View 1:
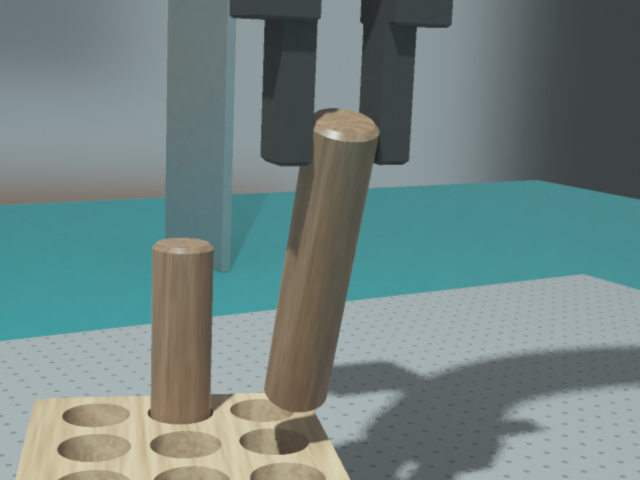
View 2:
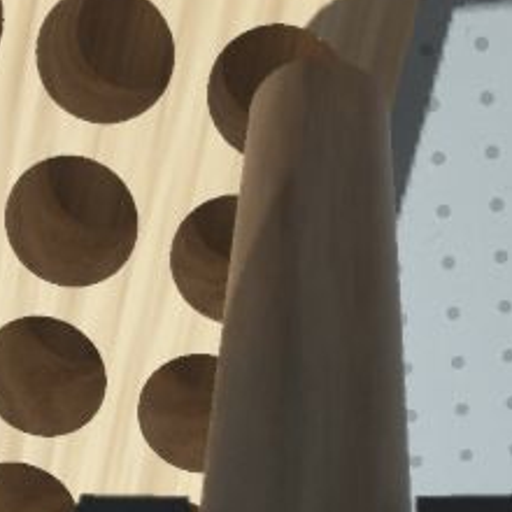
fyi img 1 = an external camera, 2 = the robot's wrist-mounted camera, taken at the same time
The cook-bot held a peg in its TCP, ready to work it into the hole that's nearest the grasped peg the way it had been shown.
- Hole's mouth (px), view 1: (274, 441)
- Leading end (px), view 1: (294, 395)
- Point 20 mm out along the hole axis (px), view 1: (275, 393)
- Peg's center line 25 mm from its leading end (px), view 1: (303, 344)
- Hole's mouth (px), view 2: (277, 94)
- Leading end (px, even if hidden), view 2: (319, 114)
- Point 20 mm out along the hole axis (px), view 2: (275, 111)
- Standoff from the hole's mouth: 18.8 mm
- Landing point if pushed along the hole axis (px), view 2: (318, 98)
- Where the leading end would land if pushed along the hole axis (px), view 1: (293, 439)
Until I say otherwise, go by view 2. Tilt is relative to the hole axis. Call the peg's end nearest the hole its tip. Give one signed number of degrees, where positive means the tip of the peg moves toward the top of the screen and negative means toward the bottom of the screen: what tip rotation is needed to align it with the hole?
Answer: -20
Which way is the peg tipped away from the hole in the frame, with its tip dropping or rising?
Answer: rising
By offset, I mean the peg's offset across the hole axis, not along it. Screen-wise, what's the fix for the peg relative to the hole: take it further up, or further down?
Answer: Take it further up on the screen.
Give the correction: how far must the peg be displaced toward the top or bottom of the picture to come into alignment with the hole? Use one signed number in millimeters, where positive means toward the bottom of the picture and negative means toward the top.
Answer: -0.8 mm
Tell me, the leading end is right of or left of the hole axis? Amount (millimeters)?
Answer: 8.0 mm right
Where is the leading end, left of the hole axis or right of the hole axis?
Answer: Right
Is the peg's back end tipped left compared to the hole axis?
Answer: Yes
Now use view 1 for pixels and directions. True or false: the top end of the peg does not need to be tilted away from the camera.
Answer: False
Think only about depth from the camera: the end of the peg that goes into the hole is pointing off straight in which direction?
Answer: Away from the camera
